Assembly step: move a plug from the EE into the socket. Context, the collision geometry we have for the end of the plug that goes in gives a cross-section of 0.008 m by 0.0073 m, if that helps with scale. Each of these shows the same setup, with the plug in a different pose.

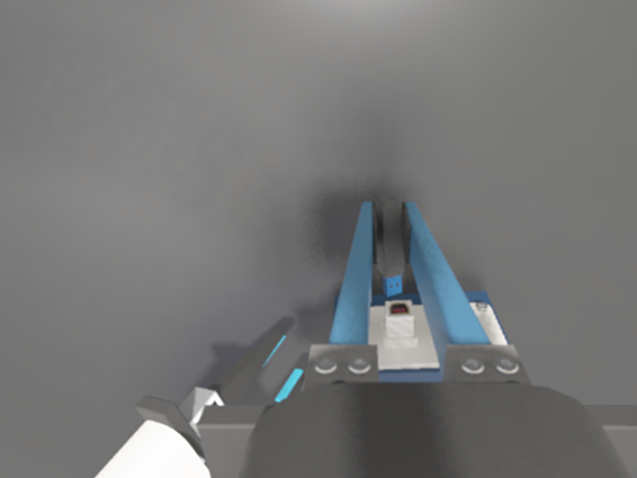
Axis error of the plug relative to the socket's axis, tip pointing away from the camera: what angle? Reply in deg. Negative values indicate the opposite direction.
0

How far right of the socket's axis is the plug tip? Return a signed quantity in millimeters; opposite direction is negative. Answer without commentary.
-3.8

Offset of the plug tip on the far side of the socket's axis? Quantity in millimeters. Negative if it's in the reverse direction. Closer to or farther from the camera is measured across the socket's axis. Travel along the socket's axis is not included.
0.5
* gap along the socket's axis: 10.7 mm

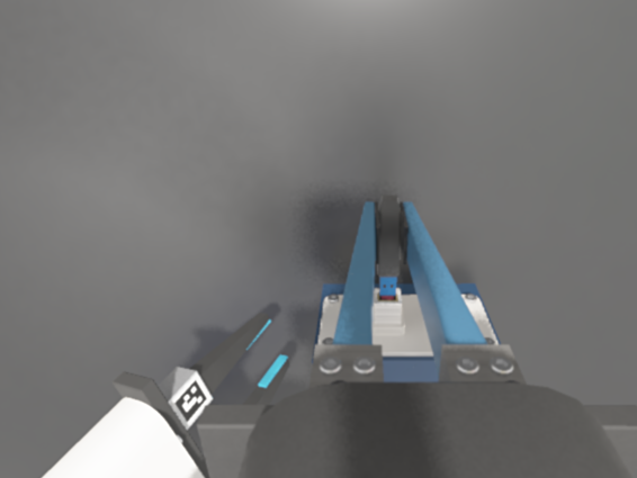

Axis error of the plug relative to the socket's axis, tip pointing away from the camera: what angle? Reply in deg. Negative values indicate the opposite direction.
0

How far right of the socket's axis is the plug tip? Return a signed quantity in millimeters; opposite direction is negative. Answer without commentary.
0.0

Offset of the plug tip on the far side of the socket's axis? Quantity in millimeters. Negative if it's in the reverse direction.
0.0
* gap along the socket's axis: 2.8 mm

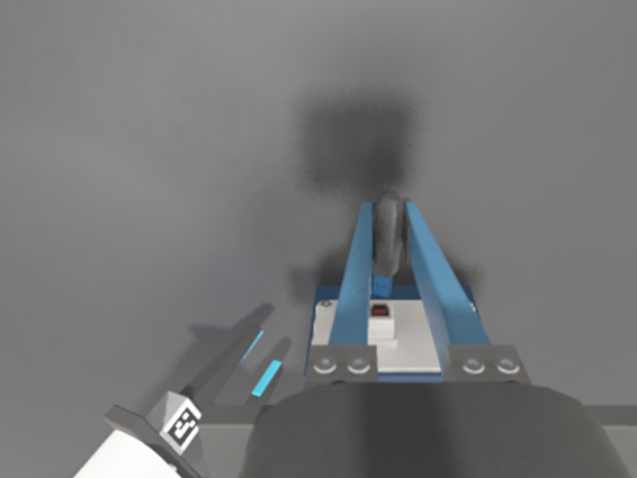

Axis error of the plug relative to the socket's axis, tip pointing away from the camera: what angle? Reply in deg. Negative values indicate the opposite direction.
-10

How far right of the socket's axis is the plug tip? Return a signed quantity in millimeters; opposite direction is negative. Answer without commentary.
1.3

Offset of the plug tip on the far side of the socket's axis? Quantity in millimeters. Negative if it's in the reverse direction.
5.2
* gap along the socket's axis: 7.4 mm

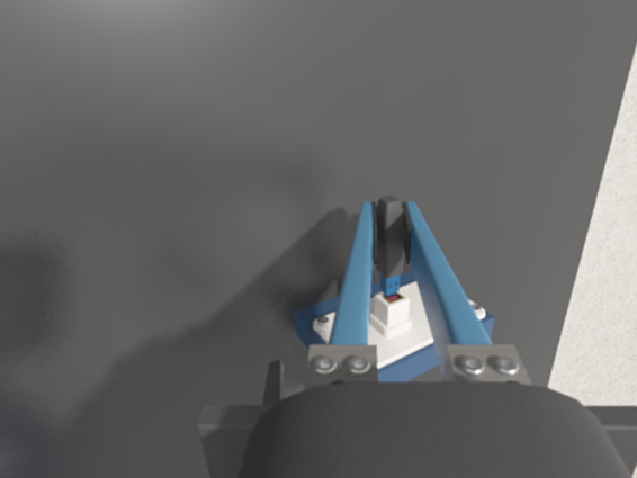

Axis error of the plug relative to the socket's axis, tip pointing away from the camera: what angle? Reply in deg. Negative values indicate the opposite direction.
4

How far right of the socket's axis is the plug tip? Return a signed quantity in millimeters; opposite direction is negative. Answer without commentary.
-1.8

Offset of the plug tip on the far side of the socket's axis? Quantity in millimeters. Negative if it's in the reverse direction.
-3.3
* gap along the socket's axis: 5.8 mm

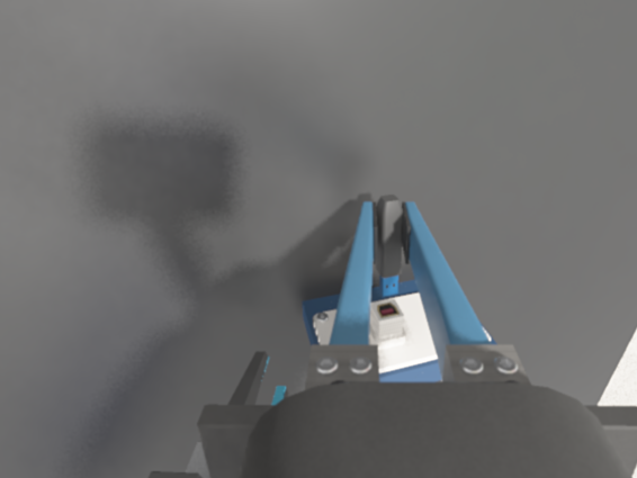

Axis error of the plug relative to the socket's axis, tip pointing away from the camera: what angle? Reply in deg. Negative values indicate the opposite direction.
-5

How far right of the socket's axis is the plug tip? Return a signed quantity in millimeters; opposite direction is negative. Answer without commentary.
-0.6

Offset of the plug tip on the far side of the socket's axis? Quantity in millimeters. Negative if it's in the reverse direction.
1.6
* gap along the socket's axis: 11.1 mm

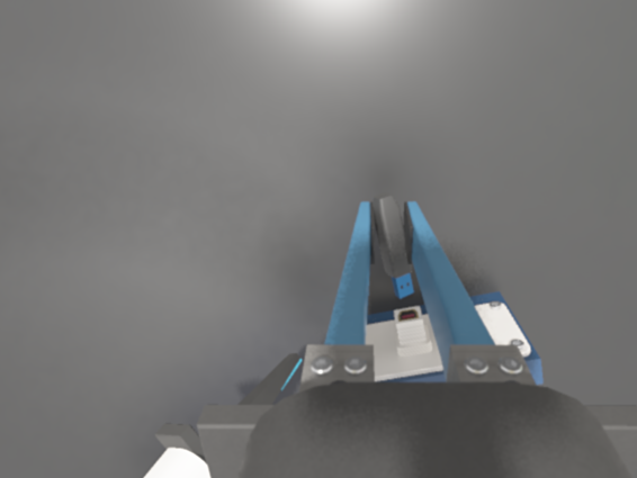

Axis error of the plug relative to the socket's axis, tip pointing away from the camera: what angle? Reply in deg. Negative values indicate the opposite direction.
0

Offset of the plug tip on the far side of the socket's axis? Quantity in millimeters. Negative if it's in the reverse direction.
-4.5
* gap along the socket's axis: 15.4 mm

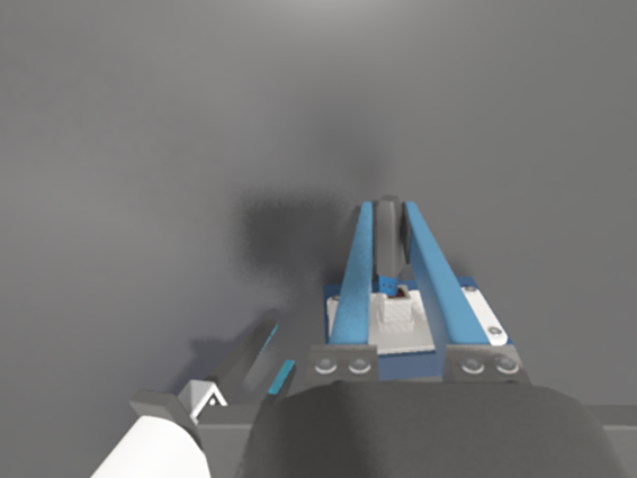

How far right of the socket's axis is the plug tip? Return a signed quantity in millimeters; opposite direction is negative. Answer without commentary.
-3.1

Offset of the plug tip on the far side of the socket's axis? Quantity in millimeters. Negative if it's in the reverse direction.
-2.3
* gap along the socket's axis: 2.5 mm

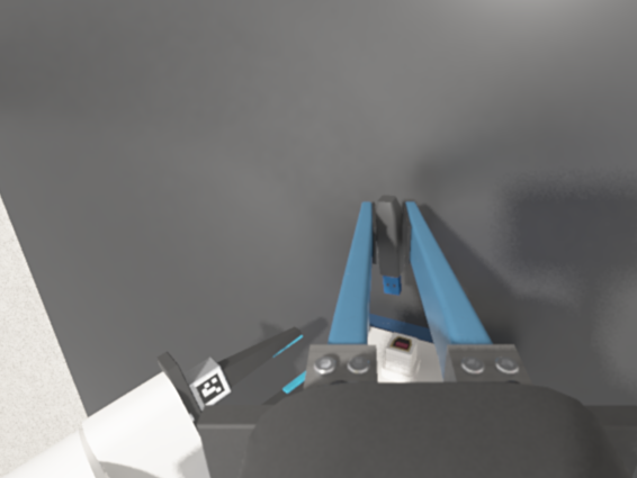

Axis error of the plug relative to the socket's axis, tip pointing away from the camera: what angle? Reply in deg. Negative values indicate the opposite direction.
2

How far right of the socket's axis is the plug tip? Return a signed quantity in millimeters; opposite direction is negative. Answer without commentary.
-5.1

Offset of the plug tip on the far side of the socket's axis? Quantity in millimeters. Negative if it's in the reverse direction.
6.5
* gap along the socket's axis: 28.7 mm
